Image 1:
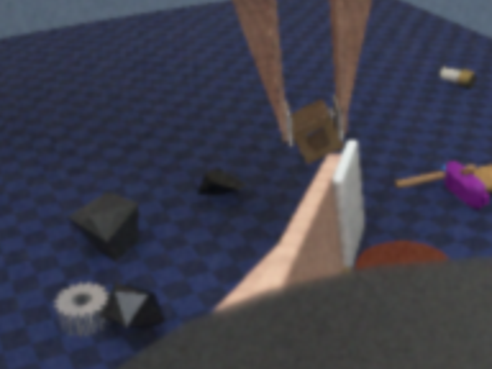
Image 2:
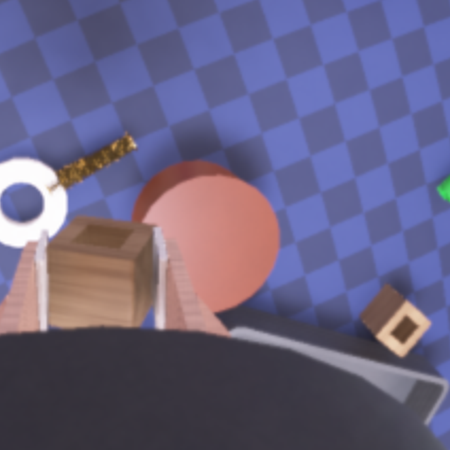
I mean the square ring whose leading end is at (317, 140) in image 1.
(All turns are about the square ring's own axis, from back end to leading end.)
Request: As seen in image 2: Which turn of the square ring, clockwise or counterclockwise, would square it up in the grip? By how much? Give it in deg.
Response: 20° counterclockwise
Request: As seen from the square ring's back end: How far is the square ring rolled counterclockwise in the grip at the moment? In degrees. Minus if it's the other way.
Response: -20
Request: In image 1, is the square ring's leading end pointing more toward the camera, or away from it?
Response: Toward
